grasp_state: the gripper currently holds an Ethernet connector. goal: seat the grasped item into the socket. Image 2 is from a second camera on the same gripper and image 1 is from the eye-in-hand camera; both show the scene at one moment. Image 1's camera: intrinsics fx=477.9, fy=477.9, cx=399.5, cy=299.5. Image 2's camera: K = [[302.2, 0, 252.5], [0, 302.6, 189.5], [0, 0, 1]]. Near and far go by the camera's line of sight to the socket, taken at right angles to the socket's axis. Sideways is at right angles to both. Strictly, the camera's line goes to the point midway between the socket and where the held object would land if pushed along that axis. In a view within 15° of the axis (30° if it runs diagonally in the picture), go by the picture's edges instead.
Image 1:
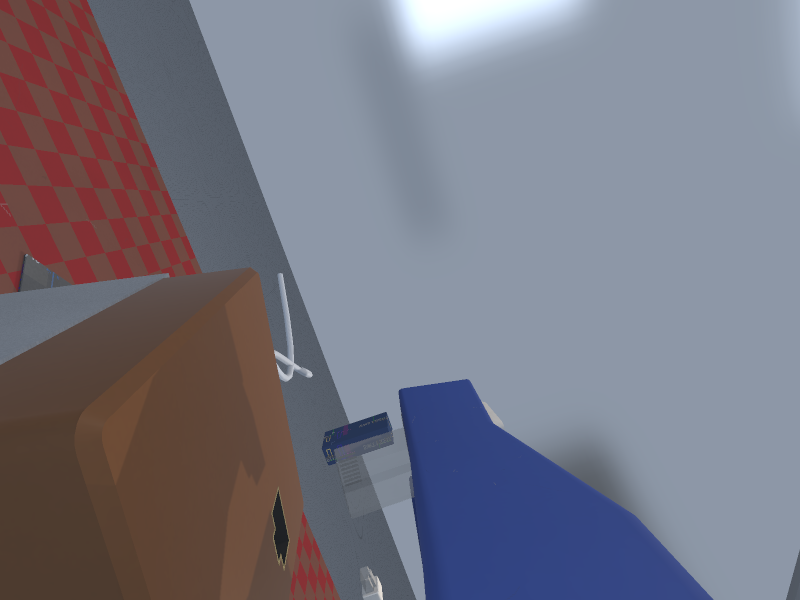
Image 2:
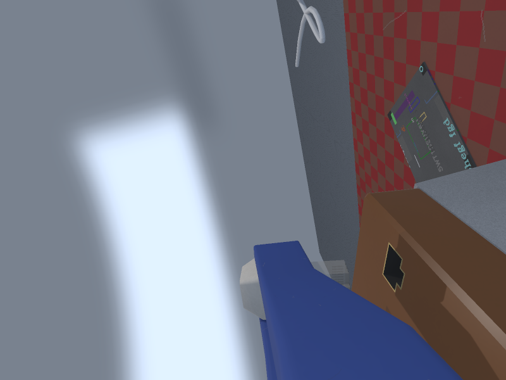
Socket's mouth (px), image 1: (280, 527)
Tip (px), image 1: (341, 484)
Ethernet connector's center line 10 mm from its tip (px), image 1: (391, 467)
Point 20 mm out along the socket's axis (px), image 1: (385, 510)
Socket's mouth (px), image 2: (392, 267)
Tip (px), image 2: (347, 281)
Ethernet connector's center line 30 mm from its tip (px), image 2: (251, 286)
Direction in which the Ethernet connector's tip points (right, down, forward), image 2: [0.99, -0.08, -0.12]
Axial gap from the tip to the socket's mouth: 12.4 mm
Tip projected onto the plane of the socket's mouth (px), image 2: (385, 277)
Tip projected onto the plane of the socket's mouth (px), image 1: (277, 494)

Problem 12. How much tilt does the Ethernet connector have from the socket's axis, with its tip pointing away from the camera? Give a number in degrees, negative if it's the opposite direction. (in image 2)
-10

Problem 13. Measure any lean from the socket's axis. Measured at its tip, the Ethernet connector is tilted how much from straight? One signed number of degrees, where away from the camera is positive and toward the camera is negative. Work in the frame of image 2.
-10°

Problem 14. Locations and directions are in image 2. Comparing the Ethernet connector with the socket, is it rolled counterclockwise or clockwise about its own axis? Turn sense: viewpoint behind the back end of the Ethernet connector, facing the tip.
Counterclockwise

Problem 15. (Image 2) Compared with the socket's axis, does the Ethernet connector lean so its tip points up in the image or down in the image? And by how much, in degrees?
Down, 4°

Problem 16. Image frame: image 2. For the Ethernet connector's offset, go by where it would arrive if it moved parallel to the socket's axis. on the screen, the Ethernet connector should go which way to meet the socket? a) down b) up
b

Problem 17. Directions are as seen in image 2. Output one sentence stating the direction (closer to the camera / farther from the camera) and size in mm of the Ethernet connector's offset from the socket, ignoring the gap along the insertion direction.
The Ethernet connector is 5.6 mm farther from the camera.
